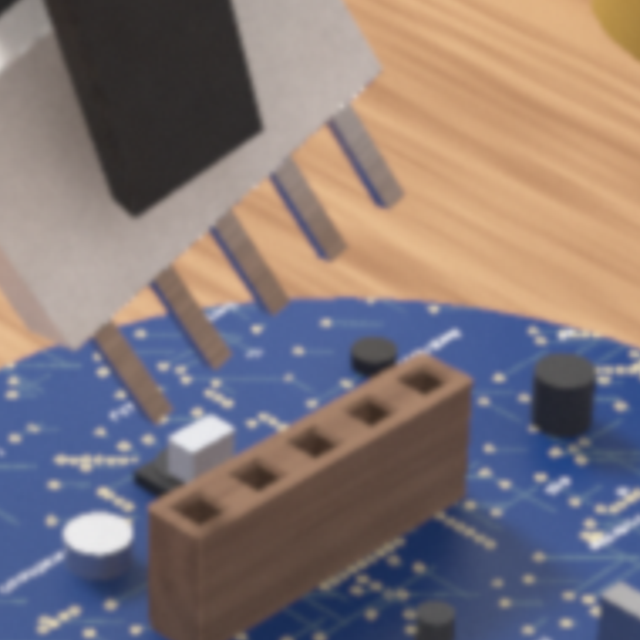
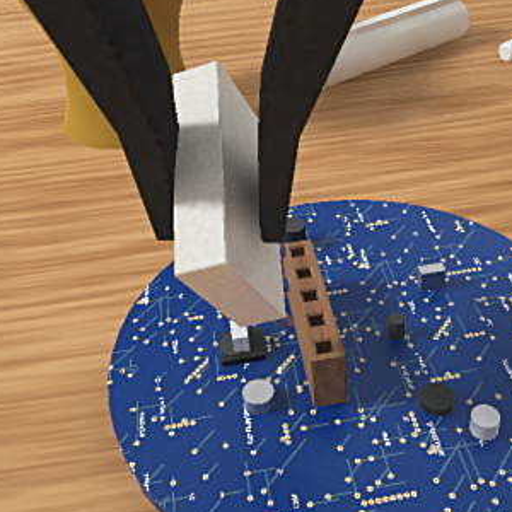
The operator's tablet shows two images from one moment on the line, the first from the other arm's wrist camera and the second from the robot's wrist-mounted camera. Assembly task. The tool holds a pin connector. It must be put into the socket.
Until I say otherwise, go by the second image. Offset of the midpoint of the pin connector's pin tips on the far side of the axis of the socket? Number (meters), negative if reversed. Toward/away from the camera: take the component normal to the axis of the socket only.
-0.001
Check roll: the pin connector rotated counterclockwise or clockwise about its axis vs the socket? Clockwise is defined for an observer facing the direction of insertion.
Clockwise
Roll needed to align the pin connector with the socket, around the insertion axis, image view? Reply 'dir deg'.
ccw 9
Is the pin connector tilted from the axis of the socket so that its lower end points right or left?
Right
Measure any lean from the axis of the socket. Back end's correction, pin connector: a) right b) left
a
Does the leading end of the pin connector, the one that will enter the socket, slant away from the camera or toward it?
away
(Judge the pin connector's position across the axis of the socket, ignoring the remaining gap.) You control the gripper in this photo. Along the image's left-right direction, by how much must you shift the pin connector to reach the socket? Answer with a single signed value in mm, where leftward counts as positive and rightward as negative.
-6 mm
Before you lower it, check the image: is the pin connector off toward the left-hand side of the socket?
Yes
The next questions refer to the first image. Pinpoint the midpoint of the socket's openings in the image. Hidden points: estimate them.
[315, 441]
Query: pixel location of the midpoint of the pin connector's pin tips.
[276, 306]
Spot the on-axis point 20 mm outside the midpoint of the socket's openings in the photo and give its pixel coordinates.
[319, 267]
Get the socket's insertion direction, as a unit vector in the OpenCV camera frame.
[-0.03, 0.78, 0.63]
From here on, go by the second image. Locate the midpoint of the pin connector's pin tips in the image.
[280, 253]
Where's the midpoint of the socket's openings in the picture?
[310, 294]
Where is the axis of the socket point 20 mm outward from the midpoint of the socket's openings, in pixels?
[305, 223]
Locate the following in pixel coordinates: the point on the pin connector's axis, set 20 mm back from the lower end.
[243, 210]
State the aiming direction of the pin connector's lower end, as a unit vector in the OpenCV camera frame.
[0.35, 0.44, 0.83]
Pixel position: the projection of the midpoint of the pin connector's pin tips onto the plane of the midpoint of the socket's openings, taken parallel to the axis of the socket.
[285, 298]
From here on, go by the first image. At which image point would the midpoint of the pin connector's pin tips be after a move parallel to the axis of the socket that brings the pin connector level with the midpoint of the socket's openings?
[274, 417]
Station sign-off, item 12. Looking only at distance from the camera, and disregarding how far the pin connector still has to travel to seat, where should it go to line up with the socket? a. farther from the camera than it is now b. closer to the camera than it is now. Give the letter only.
b
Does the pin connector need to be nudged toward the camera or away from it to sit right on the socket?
Toward it
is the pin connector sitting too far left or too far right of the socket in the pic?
too far left
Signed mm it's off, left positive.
4 mm
